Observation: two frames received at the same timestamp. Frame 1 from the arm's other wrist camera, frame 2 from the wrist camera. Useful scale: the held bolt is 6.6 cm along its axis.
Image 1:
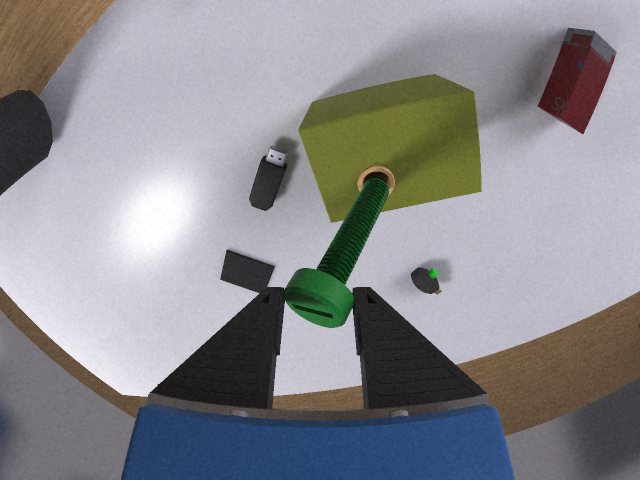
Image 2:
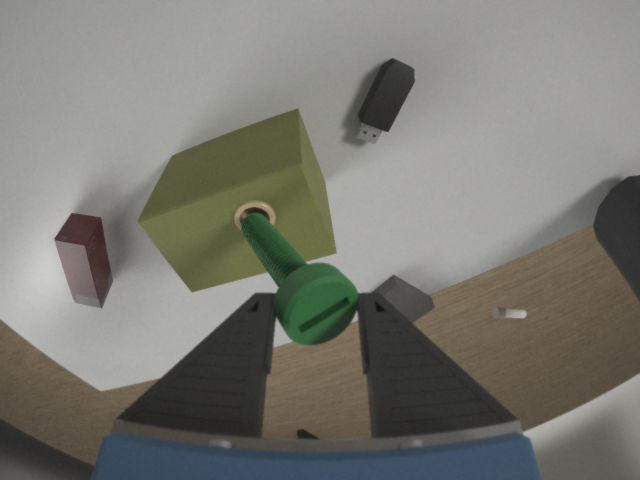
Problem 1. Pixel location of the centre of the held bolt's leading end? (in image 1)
(377, 188)
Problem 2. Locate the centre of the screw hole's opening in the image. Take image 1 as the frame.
(376, 184)
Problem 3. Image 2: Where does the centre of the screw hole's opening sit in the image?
(254, 219)
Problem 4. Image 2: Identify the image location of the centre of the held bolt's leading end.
(254, 225)
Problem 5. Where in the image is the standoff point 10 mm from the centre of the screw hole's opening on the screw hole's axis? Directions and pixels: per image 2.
(253, 234)
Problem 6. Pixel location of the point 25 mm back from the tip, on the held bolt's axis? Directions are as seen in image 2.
(273, 251)
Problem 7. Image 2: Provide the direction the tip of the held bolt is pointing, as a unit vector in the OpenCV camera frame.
[-0.43, -0.39, 0.81]
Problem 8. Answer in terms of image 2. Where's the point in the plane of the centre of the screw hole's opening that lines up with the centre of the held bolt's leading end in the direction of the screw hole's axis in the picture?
(254, 219)
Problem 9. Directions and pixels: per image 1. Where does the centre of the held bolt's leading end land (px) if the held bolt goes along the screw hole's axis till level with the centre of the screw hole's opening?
(376, 184)
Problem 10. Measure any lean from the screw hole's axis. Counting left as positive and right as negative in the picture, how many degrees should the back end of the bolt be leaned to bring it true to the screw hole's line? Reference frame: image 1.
-25°
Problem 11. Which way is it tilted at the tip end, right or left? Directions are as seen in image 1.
right
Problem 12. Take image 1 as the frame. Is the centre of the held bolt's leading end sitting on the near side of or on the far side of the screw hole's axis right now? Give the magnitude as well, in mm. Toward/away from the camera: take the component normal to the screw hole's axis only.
0.0 mm
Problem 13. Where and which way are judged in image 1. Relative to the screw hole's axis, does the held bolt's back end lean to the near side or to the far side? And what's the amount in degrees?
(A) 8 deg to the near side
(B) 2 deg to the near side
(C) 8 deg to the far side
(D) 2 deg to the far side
C
